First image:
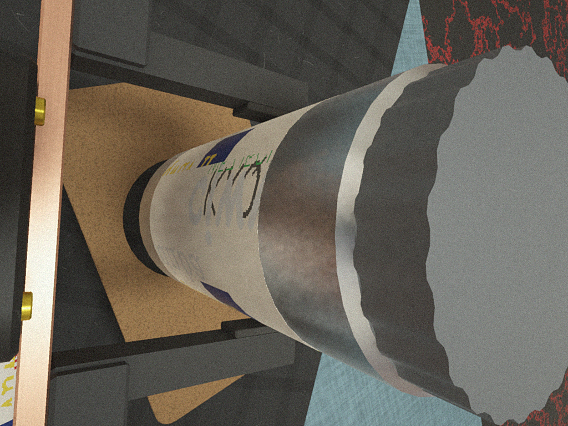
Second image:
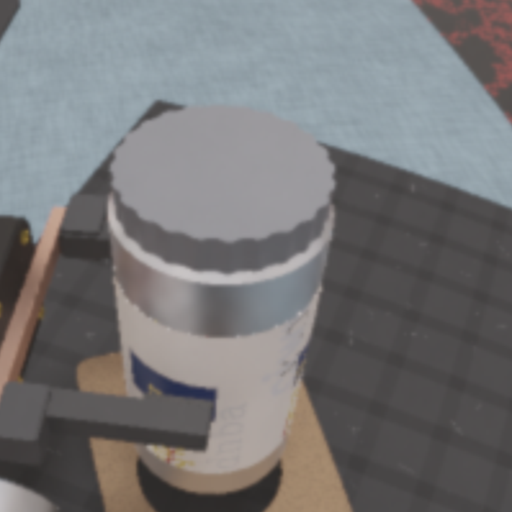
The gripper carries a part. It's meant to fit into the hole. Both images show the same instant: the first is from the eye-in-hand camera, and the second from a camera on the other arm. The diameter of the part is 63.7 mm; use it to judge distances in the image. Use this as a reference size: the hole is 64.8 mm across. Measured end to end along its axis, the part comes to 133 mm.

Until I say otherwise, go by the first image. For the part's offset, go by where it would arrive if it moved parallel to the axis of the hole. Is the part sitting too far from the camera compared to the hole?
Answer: No
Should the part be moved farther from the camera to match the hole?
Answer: Yes
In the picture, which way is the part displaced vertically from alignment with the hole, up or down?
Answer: Up
